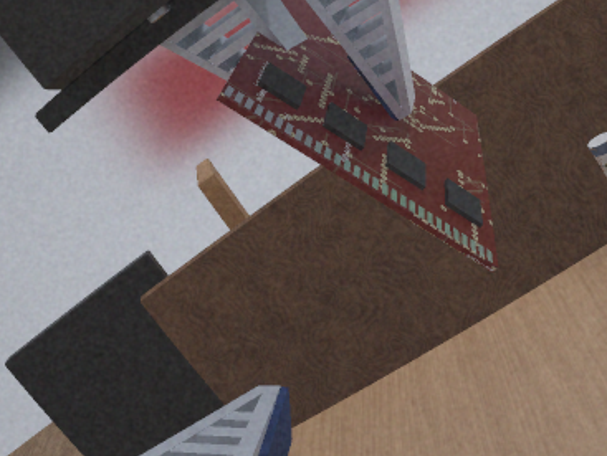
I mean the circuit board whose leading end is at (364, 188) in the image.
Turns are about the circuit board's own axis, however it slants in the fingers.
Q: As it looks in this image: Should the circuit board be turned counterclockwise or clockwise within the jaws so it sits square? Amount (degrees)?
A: clockwise, 20.2°

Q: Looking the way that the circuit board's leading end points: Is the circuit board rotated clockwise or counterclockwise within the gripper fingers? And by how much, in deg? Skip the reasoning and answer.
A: clockwise, 20.2°

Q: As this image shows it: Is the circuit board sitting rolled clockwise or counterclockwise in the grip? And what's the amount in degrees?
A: counterclockwise, 20.2°

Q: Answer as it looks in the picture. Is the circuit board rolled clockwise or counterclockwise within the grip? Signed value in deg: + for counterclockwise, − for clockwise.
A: 20.2

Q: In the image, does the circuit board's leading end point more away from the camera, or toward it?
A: toward
